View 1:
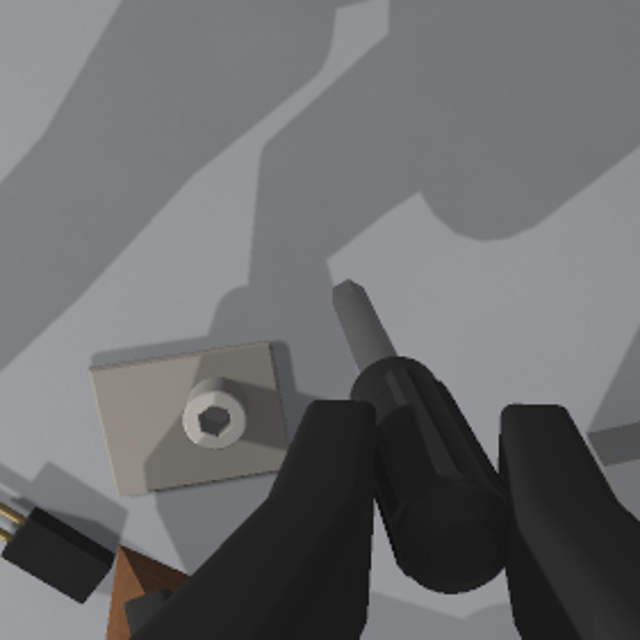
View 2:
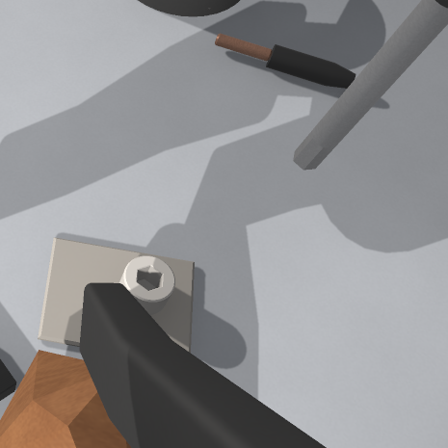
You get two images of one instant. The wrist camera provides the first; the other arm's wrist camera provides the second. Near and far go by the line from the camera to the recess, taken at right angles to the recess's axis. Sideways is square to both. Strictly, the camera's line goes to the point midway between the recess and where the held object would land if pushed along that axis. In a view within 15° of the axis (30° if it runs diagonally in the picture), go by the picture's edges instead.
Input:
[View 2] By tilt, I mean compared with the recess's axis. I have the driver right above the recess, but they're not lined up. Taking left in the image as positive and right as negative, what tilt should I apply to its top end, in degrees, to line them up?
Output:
5°
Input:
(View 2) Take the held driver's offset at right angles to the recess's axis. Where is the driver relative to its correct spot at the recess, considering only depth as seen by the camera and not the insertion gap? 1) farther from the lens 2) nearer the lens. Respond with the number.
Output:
1
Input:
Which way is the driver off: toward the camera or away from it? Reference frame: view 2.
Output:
Away from the camera, 39.2 mm.
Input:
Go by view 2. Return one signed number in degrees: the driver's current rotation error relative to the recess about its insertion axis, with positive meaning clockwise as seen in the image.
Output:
9
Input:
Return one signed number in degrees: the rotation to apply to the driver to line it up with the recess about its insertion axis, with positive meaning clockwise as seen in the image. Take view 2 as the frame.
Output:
-9
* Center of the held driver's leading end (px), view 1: (347, 295)
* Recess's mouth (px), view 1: (215, 421)
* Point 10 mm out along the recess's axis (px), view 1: (211, 440)
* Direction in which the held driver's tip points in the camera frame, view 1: [-0.23, -0.28, 0.93]
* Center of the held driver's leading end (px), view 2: (304, 160)
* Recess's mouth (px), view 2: (149, 277)
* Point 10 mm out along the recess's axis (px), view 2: (159, 259)
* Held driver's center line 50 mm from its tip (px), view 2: (434, 12)
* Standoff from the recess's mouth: 2.04 cm
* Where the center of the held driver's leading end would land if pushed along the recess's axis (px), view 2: (273, 204)
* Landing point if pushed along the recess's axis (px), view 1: (345, 267)
